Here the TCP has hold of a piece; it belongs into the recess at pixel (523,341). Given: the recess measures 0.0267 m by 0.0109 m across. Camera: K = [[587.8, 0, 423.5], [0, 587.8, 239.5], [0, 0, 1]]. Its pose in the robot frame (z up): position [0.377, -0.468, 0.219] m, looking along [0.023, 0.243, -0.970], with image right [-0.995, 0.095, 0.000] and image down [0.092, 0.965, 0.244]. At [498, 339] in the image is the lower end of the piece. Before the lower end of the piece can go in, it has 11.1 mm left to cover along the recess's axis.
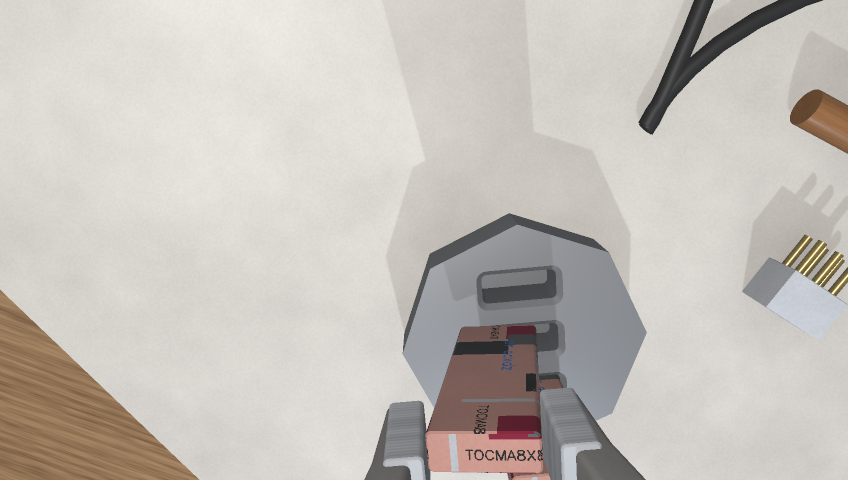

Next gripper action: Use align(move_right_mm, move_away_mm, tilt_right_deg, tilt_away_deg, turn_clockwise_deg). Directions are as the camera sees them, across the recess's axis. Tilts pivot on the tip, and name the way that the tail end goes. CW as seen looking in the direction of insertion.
align(7.9, 9.1, 8, 7, 0)
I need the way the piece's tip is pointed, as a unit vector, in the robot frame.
[-0.16, 0.08, -0.98]
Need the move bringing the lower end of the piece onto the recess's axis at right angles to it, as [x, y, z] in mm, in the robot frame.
[-9.9, 6.8, 0.0]
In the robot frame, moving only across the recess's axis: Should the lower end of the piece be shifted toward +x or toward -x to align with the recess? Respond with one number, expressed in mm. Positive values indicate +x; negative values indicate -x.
-10
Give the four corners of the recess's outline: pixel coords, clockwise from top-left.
[485, 331], [559, 324], [560, 352], [487, 358]
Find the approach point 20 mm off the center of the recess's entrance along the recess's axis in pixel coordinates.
[532, 366]
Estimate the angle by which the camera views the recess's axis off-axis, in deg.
26°
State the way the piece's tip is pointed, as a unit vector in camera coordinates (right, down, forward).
[0.17, -0.18, 0.97]
